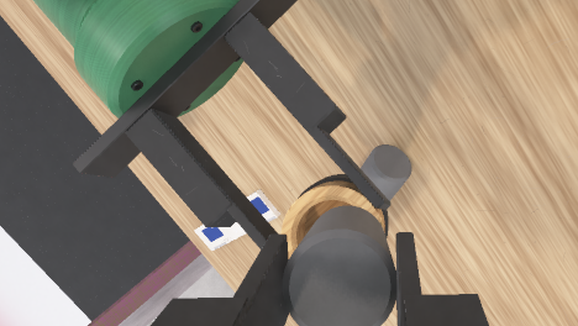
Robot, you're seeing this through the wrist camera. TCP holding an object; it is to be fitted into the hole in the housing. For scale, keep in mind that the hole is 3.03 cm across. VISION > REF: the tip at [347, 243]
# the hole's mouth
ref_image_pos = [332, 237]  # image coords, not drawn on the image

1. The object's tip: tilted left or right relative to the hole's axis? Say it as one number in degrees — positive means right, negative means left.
-2
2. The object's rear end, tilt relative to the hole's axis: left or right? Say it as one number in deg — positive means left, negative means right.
-2
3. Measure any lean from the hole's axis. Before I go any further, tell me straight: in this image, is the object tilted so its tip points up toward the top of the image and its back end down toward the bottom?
No
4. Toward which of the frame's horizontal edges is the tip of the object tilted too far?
Toward the bottom edge
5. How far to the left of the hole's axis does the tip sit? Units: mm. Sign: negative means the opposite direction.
-7.0
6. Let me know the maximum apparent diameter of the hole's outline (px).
74
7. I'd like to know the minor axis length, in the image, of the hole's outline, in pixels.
72
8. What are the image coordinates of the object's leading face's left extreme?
[314, 243]
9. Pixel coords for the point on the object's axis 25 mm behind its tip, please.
[345, 253]
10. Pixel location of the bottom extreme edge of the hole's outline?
[333, 273]
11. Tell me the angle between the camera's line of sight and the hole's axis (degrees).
11
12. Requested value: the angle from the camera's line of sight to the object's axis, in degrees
8
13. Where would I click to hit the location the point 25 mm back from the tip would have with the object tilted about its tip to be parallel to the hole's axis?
[342, 256]
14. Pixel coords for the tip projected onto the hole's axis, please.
[329, 243]
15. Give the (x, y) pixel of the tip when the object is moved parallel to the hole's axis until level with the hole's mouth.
[350, 236]
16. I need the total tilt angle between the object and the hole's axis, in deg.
3
